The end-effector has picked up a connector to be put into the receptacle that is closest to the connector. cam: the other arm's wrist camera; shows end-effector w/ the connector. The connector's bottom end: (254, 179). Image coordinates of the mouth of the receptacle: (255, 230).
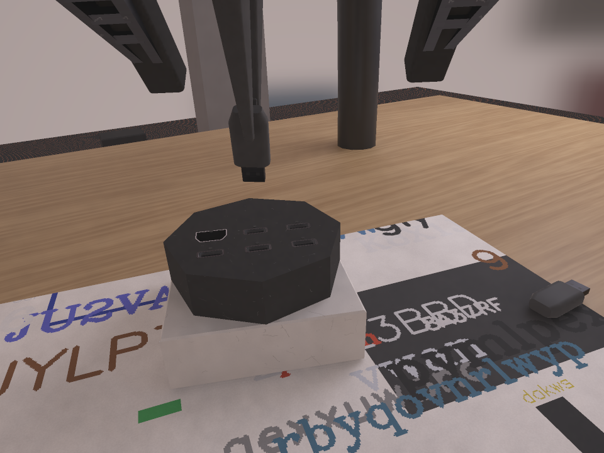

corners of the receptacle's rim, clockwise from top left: (244, 230), (265, 227), (266, 231), (244, 234)
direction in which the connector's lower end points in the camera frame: [0.00, 0.70, 0.71]
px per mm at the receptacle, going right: 1.7
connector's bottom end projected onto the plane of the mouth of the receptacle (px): (258, 230)

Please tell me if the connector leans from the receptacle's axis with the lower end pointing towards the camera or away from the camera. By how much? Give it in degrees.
away, 18.6°

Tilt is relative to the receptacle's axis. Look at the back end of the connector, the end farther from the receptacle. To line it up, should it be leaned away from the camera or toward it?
Away

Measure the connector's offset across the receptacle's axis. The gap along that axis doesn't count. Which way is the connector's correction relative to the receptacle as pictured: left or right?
Left

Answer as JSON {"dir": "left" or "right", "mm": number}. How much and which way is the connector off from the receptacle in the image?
{"dir": "right", "mm": 2.1}

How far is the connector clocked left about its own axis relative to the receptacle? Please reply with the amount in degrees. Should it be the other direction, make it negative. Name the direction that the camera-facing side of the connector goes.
12.7
